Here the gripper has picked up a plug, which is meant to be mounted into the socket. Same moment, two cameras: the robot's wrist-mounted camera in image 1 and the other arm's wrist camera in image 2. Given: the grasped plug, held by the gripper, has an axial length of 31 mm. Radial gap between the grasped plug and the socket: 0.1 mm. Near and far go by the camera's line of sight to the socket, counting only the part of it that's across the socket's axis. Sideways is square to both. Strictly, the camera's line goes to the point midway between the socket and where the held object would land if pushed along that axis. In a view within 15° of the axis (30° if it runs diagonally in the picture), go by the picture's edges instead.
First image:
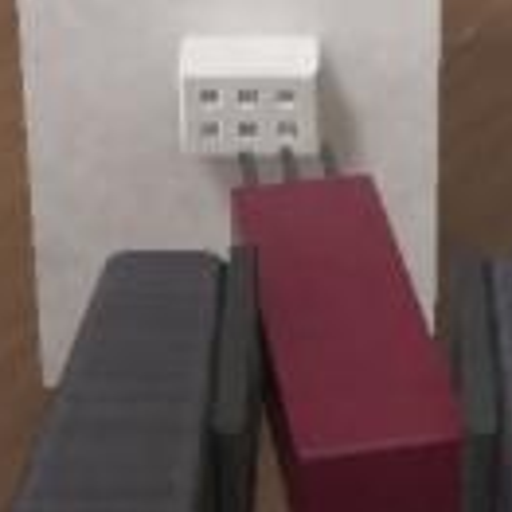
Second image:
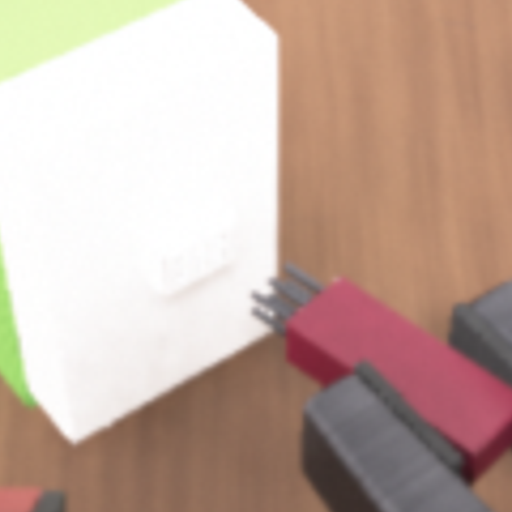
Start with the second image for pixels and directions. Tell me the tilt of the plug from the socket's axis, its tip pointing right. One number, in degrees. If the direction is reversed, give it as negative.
-11
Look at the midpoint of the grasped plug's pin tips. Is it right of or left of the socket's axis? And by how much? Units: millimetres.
right, 3.1 mm
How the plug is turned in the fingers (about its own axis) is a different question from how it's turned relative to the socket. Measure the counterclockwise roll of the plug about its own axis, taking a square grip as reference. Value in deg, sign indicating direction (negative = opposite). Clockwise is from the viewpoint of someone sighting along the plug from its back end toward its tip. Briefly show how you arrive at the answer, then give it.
Across its tip, its midline runs from (250, 303) to (288, 272)
Square in the fingers, that would run from (250, 303) to (288, 272)
So it's rolled about 0°
Final answer: 0
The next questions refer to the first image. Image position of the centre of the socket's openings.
(248, 115)
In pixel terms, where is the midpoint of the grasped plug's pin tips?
(285, 169)
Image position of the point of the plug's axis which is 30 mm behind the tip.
(381, 486)
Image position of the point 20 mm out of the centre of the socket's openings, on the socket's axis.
(232, 299)
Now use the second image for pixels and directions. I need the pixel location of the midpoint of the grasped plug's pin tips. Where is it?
(269, 287)
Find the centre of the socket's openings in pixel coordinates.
(201, 257)
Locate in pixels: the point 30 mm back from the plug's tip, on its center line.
(495, 442)
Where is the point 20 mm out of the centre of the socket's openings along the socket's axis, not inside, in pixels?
(313, 378)
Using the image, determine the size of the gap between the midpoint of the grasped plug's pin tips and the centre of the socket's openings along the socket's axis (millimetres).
8.6 mm
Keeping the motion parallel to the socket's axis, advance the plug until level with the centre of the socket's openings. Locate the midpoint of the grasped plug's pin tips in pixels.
(222, 238)
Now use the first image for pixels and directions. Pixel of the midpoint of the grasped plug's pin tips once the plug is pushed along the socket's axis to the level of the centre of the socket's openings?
(289, 97)
